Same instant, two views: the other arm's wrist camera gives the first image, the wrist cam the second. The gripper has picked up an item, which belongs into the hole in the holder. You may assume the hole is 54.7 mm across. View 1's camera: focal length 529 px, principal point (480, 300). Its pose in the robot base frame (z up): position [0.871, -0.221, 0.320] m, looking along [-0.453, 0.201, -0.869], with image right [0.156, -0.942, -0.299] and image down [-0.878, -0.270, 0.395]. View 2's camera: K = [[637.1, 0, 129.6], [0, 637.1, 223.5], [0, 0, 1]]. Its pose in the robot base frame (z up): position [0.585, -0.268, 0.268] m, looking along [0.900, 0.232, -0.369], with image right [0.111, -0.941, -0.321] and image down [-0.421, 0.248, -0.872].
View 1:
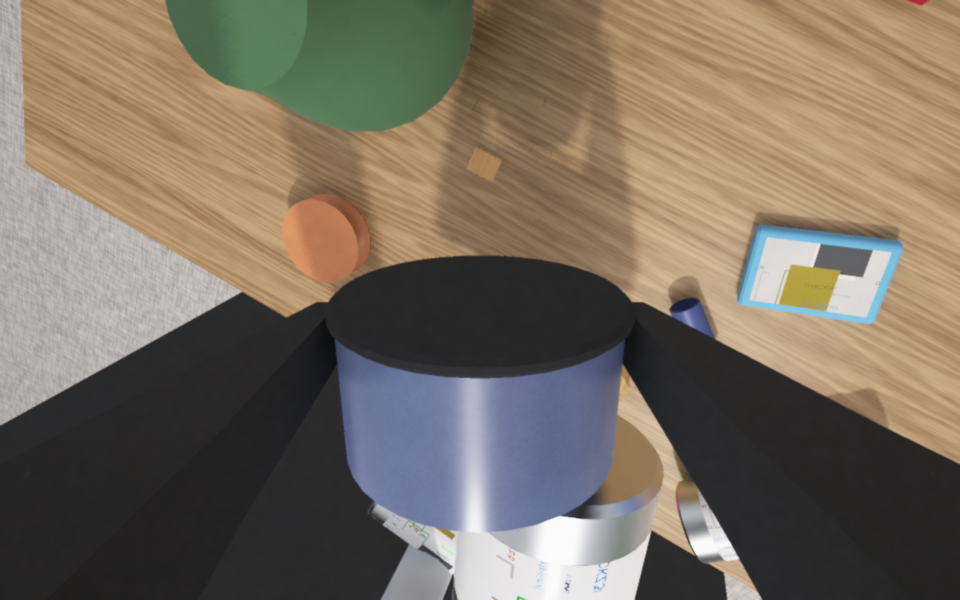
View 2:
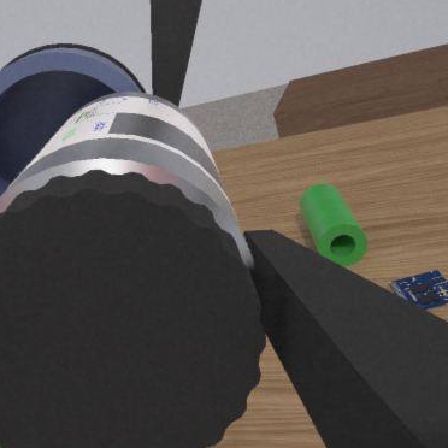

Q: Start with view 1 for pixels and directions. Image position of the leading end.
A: (563, 441)
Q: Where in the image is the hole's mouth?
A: (480, 434)
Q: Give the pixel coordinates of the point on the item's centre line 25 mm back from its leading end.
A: (551, 516)
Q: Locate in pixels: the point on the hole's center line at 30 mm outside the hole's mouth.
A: (480, 528)
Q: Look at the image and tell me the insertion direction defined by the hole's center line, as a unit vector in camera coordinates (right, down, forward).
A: [0.00, -0.94, -0.34]
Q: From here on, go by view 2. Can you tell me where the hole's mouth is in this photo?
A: (61, 155)
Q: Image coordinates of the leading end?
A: (130, 172)
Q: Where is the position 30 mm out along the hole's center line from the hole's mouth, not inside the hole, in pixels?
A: (55, 176)
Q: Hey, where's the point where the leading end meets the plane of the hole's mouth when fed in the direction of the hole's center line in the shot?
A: (129, 168)
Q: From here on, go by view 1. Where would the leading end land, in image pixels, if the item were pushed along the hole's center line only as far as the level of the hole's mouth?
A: (565, 422)
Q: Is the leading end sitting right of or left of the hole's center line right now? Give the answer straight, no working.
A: right
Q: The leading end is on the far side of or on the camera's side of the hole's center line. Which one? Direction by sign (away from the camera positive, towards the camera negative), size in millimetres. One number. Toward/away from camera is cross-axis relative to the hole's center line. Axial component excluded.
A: 7
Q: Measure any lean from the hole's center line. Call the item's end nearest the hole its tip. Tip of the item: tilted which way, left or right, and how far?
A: 5° to the right
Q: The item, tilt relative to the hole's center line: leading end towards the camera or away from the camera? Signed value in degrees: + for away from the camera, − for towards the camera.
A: 0
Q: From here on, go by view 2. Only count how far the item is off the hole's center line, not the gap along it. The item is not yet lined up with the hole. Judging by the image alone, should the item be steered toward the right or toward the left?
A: Toward the left
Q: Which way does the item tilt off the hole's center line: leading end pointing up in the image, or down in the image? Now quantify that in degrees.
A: 0°
